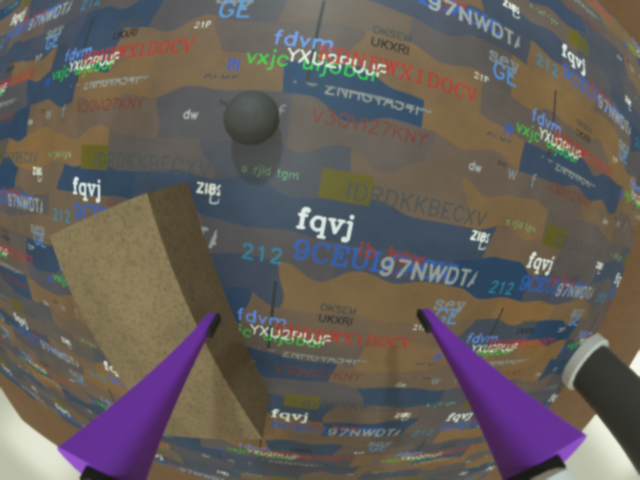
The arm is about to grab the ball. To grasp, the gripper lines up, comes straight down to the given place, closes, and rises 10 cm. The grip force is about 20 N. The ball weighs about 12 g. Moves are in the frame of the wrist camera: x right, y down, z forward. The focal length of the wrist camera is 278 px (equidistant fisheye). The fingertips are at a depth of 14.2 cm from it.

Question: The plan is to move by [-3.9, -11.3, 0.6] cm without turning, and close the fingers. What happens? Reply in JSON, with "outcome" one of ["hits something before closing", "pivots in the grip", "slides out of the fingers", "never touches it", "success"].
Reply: {"outcome": "success"}

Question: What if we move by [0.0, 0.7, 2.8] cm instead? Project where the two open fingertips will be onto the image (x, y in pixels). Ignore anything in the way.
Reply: [236, 315] and [401, 312]

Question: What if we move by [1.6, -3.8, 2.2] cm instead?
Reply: [256, 246] and [430, 242]

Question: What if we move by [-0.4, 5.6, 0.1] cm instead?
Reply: [224, 401] and [401, 399]

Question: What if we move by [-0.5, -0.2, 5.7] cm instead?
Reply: [240, 294] and [384, 291]

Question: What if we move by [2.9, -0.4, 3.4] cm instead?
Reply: [281, 298] and [439, 292]

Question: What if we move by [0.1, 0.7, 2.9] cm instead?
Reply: [238, 315] and [403, 311]

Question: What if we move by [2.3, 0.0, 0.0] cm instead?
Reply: [261, 318] and [453, 309]
